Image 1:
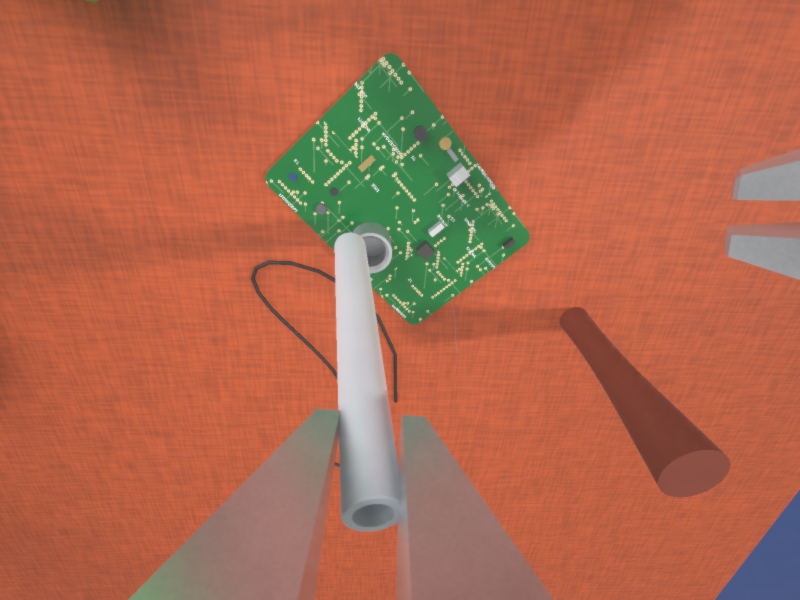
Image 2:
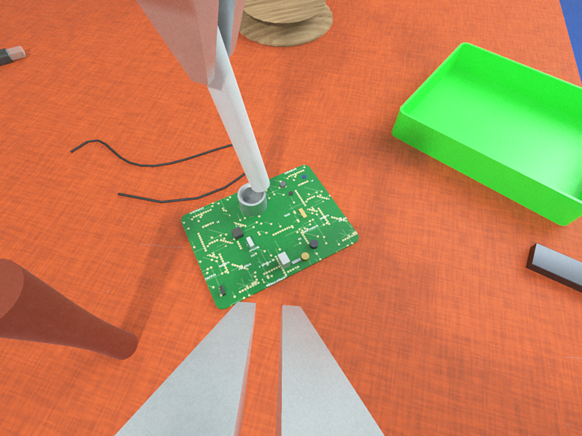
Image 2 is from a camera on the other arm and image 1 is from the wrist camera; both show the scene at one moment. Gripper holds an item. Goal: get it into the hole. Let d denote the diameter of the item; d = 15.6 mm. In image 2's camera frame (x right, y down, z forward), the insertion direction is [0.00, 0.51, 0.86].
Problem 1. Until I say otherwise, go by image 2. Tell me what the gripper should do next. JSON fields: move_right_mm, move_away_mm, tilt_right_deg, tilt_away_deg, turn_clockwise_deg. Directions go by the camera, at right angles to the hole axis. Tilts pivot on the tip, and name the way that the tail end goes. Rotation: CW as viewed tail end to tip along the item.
{"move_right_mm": -8.1, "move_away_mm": -7.5, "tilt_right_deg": 7, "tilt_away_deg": 2, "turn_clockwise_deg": 0}
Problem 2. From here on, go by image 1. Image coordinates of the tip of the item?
[350, 246]
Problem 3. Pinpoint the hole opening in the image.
[370, 253]
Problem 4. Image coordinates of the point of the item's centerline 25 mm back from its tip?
[352, 272]
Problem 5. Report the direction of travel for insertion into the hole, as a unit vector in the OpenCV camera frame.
[-0.05, -0.49, 0.87]
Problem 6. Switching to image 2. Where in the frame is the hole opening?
[251, 193]
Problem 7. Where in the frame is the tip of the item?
[260, 184]
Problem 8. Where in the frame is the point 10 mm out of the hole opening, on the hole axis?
[250, 186]
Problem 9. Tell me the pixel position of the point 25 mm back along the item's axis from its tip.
[253, 165]
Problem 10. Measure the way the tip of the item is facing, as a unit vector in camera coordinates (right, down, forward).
[0.12, 0.45, 0.89]
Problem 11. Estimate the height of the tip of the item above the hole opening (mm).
1.2
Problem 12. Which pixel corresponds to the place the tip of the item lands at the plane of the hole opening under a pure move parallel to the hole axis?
[260, 184]
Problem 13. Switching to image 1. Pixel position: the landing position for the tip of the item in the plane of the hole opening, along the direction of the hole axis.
[350, 245]
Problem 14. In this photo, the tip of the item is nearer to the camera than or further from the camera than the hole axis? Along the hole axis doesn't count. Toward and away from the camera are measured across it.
Nearer
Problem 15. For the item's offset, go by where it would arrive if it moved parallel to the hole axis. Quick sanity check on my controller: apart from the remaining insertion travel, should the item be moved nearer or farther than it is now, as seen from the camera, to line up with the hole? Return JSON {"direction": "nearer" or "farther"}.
{"direction": "farther"}
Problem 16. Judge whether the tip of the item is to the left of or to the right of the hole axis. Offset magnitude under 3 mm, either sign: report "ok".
Left
